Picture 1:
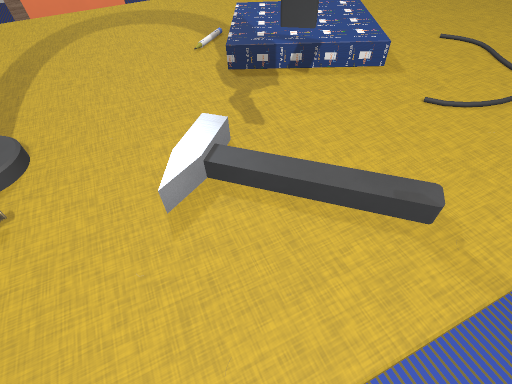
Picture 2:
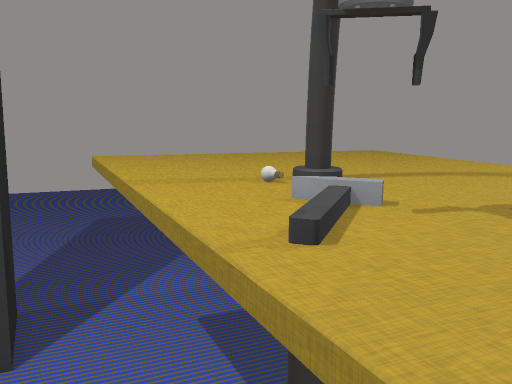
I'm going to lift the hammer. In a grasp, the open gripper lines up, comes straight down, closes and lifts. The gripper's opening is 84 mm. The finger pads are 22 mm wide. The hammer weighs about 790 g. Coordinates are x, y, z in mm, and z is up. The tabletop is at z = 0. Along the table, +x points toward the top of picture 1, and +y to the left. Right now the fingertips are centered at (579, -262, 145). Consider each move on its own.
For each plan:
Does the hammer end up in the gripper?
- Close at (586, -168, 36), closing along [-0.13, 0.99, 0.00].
No.
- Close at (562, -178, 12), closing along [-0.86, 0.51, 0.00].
No.
